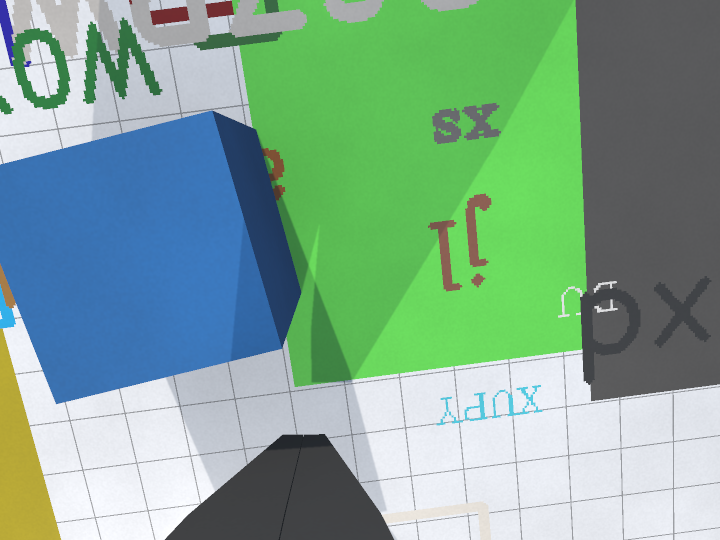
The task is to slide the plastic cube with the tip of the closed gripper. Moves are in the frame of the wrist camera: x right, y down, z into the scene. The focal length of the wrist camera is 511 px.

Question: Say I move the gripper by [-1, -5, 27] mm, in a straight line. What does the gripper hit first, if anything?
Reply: The table
